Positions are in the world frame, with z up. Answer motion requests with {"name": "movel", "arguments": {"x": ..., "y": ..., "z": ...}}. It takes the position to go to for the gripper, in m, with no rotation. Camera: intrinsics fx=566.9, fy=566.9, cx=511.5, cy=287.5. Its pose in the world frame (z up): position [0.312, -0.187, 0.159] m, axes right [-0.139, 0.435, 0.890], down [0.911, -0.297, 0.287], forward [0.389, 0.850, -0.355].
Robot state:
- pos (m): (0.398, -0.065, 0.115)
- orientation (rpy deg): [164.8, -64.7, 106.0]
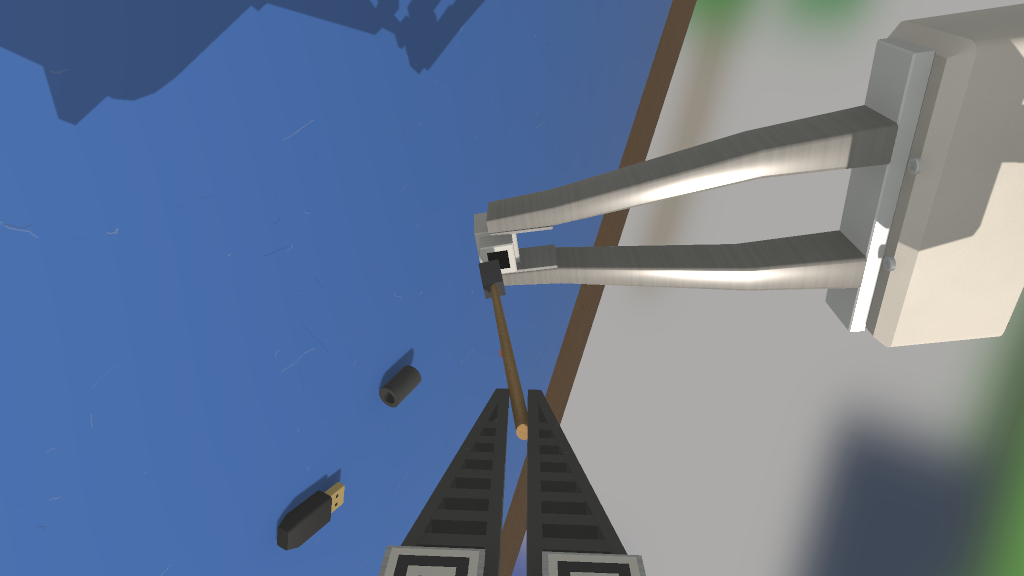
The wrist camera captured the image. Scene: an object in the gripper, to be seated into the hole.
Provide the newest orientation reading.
[164.8, -64.7, 106.0]

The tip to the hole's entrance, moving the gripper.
{"name": "movel", "arguments": {"x": 0.396, "y": -0.061, "z": 0.116}}

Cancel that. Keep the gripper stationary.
{"name": "movel", "arguments": {"x": 0.398, "y": -0.065, "z": 0.115}}
